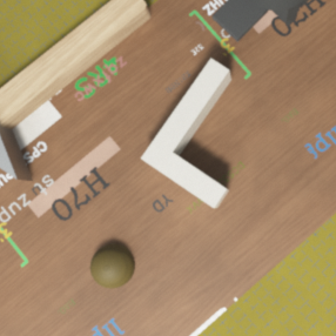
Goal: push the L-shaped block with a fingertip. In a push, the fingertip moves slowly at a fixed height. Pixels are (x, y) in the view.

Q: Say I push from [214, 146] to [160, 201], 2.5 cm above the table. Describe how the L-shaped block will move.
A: It slides, and turns clockwise by about 15° (seen from above).
